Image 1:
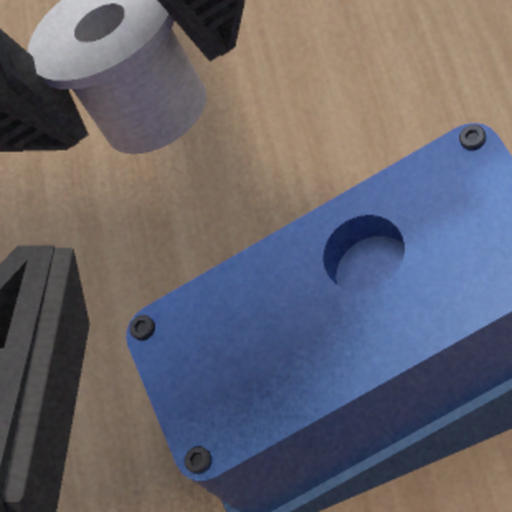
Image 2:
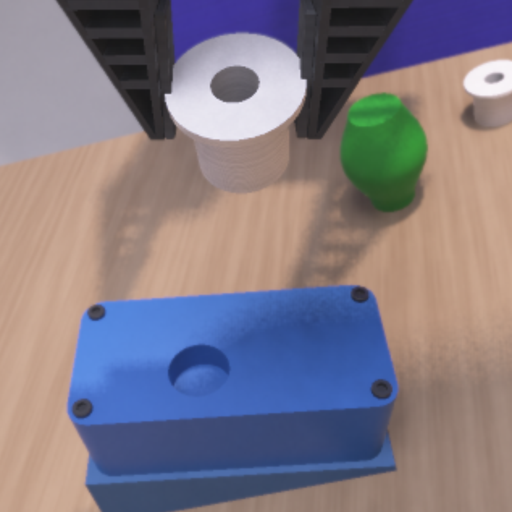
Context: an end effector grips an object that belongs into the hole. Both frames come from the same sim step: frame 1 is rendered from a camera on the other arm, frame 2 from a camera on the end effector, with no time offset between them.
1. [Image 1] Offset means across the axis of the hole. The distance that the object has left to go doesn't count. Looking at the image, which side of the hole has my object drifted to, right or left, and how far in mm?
Left, 17.0 mm
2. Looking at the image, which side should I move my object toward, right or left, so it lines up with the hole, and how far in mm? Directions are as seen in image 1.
Right, 17.0 mm
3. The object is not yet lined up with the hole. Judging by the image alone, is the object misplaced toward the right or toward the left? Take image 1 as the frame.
Toward the left
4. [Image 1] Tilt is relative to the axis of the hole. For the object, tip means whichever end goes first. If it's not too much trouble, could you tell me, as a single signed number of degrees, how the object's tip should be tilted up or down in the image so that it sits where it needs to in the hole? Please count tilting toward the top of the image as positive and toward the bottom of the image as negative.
+14.4°
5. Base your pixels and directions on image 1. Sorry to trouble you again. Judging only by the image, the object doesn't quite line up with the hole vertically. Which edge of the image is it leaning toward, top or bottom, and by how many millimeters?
Bottom, 8.2 mm
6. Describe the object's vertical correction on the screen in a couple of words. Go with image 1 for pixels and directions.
Move it up
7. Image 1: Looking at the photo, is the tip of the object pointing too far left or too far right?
It's pointing too far right.
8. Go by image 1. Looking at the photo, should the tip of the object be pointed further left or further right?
It should be pointed further left.
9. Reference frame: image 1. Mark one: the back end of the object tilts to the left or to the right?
left
